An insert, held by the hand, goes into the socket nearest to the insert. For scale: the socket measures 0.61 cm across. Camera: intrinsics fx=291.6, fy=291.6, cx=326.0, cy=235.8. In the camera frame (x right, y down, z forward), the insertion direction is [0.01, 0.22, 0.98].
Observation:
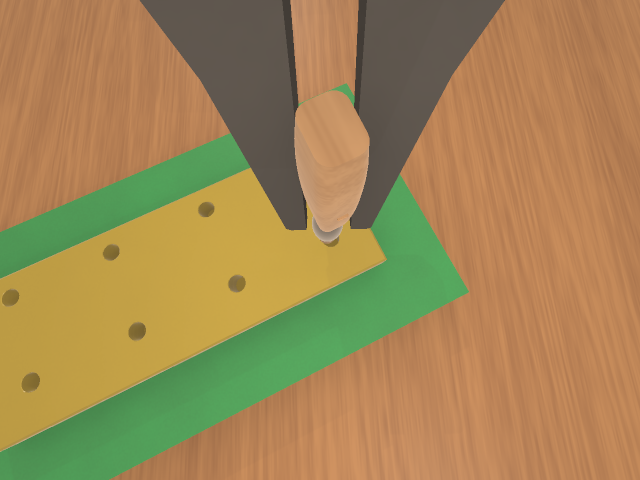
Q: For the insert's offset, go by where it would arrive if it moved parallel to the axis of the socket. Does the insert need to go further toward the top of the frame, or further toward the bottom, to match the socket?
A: Further toward the top
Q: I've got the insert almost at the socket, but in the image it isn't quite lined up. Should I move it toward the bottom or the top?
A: top
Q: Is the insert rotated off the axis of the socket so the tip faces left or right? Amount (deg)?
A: 1° left
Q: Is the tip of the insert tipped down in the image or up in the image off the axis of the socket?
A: up
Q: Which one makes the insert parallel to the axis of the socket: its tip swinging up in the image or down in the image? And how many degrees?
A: 5° down
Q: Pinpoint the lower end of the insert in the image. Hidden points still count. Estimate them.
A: (326, 235)
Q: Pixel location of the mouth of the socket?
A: (330, 238)
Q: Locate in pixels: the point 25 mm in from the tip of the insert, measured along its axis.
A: (327, 222)
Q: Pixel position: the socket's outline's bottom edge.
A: (330, 246)
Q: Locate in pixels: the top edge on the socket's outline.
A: (330, 230)
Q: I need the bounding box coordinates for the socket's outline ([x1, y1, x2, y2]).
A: [322, 230, 339, 246]
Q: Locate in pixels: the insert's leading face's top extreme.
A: (326, 227)
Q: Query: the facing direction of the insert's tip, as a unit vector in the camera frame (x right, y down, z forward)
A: [-0.01, 0.14, 0.99]
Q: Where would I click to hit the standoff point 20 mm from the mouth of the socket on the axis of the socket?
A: (331, 224)
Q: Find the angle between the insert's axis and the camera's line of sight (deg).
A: 8
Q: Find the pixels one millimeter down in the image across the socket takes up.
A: 2.6
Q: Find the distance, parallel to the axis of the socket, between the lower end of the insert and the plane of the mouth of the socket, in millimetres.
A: Unclear from nearly end-on: probably 0 to 9 mm. A side view would help.
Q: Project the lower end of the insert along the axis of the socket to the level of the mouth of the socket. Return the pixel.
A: (327, 240)
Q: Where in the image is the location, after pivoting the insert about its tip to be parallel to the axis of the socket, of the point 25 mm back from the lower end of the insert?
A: (326, 214)
